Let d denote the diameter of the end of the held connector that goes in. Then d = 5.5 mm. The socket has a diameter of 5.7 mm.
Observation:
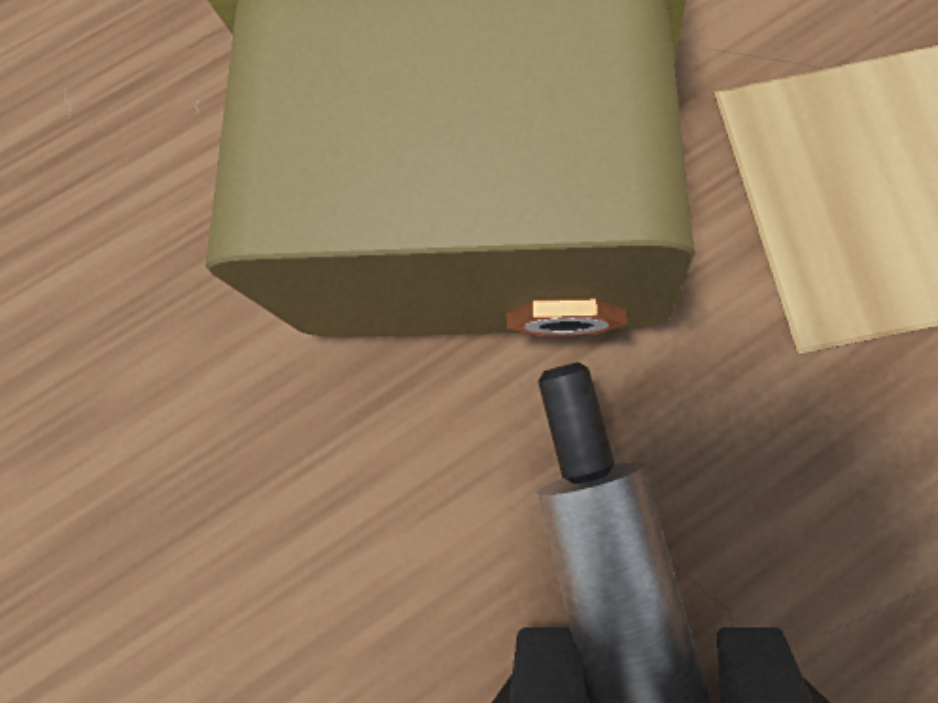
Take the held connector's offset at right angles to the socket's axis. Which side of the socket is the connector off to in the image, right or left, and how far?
Left, 1 mm

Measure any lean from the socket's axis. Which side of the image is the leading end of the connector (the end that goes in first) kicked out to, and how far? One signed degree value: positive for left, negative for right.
12.8°

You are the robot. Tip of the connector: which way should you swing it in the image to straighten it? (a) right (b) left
a

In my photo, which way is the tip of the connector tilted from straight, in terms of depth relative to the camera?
Toward the camera

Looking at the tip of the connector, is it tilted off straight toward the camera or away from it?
Toward
